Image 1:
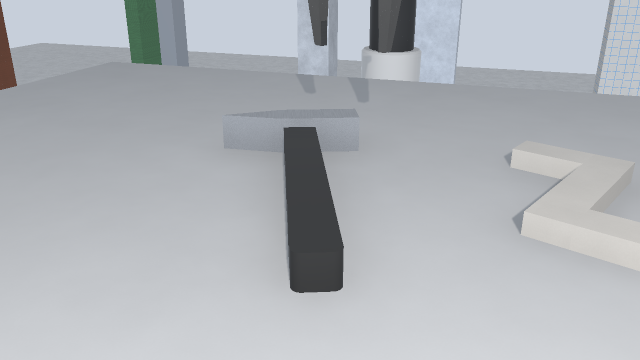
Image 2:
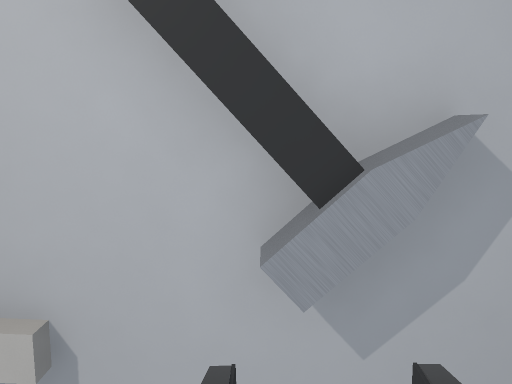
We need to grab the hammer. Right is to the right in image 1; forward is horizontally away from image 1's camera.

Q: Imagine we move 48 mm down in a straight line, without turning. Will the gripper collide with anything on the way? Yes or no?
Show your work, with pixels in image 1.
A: Path of the gripper's tip: [351, 48] to [350, 106]
Height above the table: 79 mm to 31 mm
Nothing is in the way.
Answer: No
